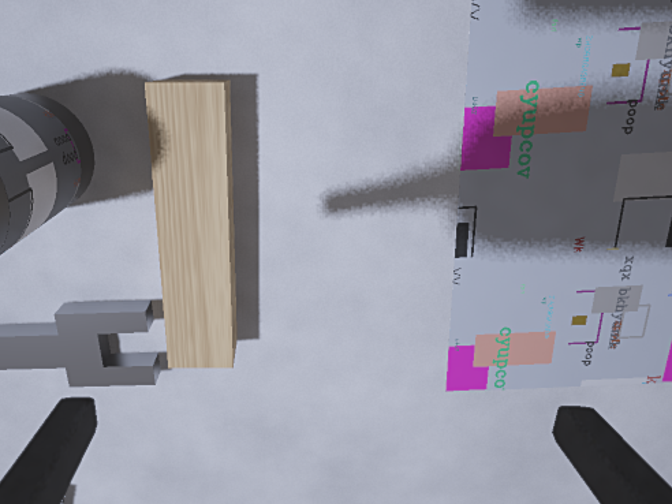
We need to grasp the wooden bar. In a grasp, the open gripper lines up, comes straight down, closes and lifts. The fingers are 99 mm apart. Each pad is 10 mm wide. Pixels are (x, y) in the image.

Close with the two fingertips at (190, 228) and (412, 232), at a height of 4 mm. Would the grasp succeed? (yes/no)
no
